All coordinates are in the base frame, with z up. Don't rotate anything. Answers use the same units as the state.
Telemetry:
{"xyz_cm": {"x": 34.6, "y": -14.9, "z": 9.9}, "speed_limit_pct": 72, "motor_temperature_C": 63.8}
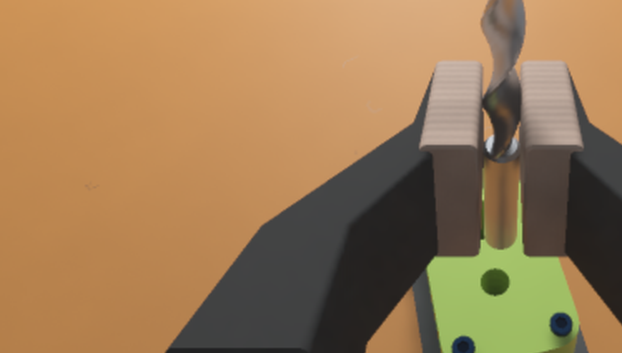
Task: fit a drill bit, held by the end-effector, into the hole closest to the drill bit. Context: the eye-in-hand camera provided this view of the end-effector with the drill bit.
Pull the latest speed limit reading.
72%
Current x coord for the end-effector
34.6
